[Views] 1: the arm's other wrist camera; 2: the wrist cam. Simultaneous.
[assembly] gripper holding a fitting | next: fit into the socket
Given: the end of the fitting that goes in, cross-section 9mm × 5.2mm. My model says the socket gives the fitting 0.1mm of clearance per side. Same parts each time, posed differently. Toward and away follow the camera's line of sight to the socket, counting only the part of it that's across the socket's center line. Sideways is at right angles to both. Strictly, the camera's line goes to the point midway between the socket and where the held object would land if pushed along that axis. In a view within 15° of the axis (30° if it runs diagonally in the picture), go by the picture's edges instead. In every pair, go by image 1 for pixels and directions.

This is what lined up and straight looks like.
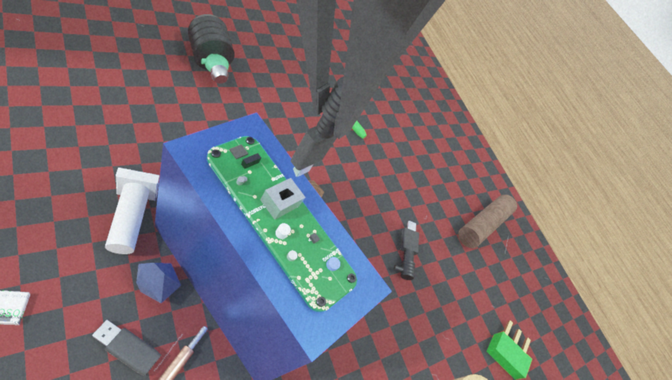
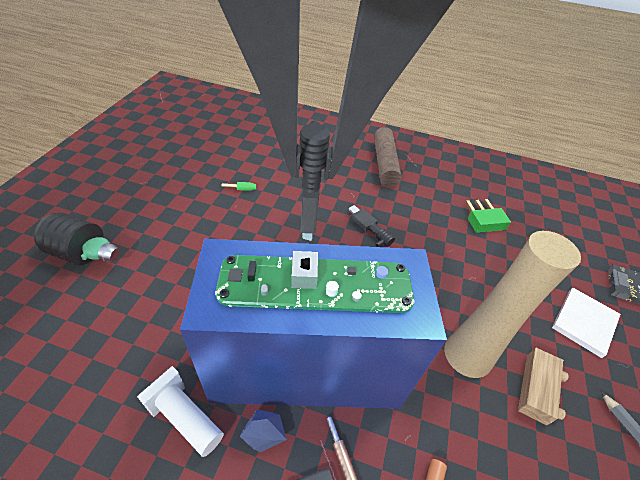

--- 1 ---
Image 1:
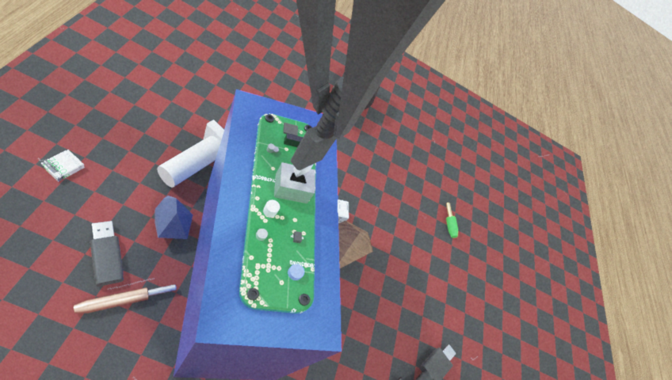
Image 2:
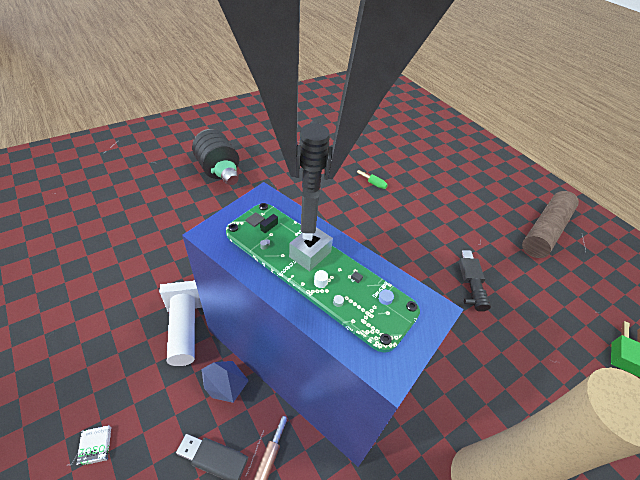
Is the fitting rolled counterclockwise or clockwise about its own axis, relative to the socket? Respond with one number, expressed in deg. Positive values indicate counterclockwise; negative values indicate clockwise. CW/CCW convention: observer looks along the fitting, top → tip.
40
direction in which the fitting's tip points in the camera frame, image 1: [-0.40, 0.49, 0.77]
